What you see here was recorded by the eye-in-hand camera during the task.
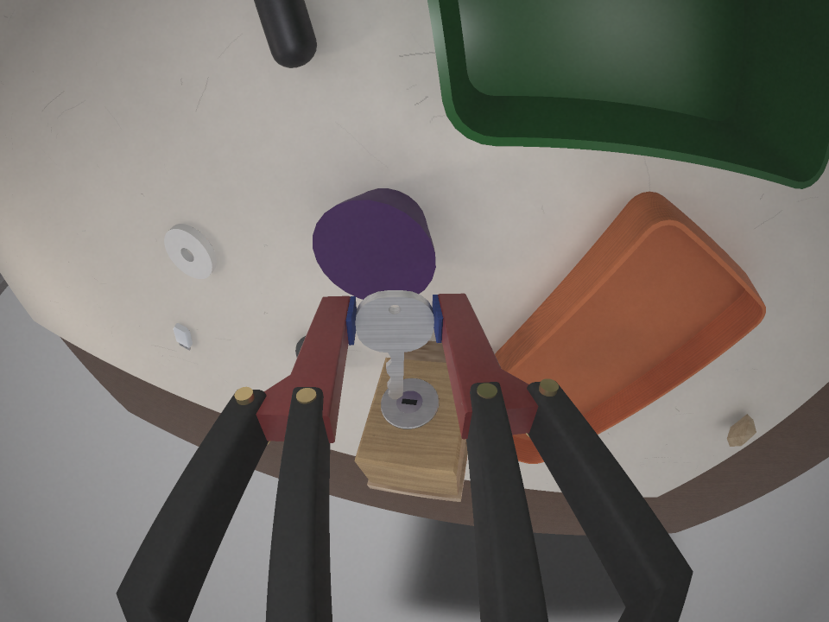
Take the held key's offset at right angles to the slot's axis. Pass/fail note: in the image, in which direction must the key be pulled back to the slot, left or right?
Right

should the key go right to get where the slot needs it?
yes

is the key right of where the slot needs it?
no

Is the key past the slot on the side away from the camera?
No

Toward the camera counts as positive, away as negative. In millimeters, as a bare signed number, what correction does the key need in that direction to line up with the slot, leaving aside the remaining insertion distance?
-6.4

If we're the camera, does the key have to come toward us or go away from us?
away from us

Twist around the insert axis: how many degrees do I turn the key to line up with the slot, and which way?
15°, clockwise

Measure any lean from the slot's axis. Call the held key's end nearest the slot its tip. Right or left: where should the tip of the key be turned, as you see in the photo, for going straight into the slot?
right
